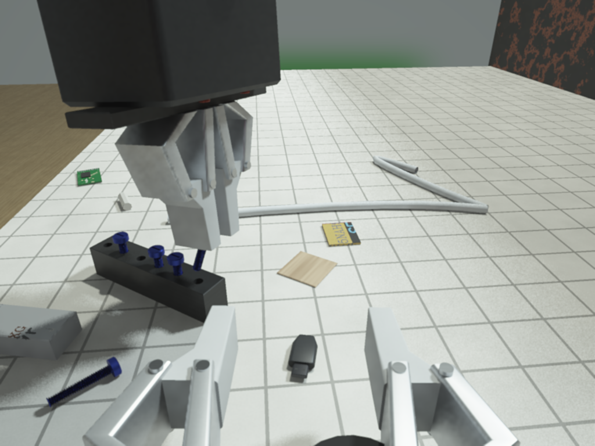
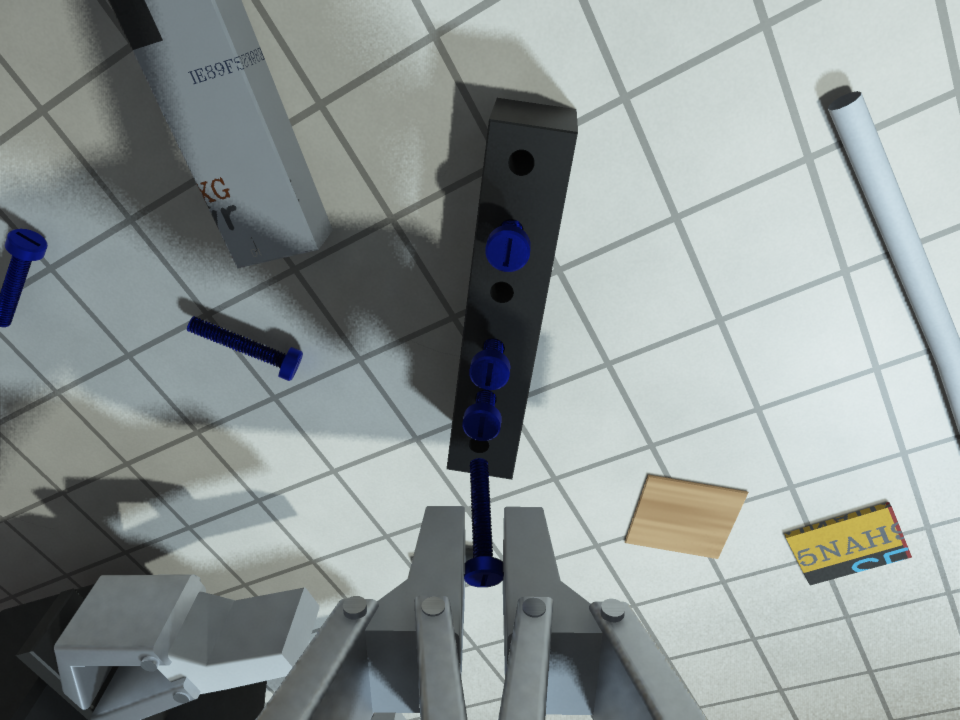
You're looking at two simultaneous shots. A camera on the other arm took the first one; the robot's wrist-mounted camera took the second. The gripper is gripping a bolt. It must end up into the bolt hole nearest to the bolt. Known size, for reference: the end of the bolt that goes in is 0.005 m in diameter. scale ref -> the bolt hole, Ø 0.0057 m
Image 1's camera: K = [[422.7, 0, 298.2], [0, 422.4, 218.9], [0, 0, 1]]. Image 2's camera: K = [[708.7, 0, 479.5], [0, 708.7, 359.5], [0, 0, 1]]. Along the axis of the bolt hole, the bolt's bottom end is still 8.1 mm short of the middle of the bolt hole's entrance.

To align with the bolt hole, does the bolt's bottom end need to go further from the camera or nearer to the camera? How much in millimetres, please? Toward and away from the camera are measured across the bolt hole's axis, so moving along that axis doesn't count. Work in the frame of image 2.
0.6 mm further

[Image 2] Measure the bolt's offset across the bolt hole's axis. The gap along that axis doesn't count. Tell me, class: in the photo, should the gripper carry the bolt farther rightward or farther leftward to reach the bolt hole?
It should carry it farther leftward.

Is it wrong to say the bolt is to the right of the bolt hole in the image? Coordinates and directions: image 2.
No

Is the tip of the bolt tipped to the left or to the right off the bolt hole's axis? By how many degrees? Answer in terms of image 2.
9.8° left

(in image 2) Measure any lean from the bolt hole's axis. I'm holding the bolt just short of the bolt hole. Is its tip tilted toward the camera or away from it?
Toward the camera.

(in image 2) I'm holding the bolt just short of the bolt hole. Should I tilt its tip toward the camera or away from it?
Away from the camera.
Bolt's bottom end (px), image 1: (196,268)
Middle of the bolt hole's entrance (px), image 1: (198,281)
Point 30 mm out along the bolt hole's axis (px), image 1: (191,236)
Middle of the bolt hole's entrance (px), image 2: (478,445)
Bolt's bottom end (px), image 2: (478,462)
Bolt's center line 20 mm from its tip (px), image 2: (482,532)
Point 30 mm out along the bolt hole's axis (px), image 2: (466,524)
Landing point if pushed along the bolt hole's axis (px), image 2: (481,443)
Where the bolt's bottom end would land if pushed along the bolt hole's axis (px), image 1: (198,280)

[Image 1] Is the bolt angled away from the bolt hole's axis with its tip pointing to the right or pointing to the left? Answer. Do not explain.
Left
